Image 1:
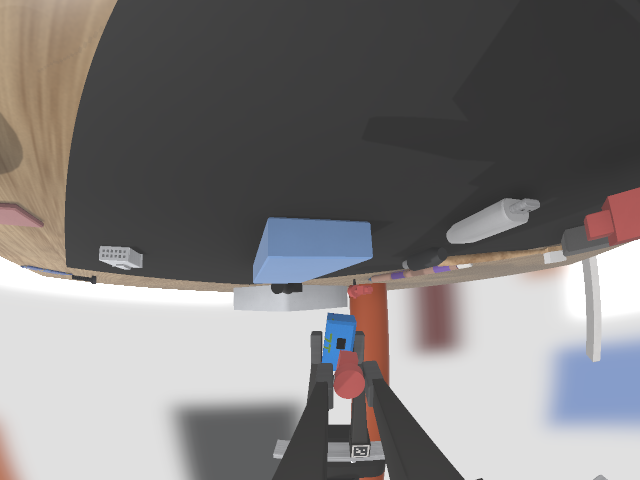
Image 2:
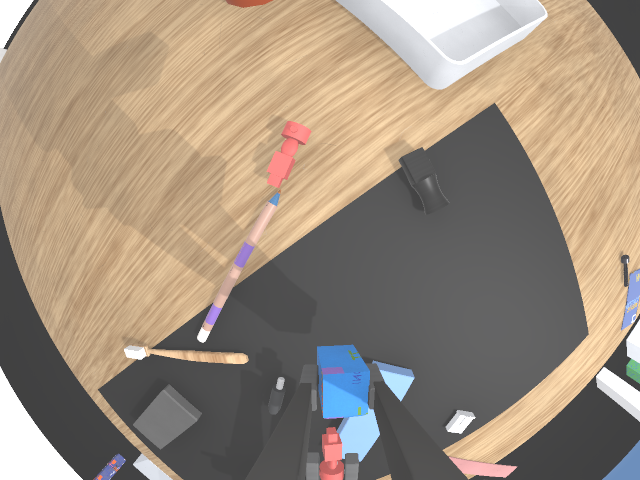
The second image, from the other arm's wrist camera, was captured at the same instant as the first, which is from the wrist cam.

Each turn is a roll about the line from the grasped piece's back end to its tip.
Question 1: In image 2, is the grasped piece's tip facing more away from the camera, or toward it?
toward
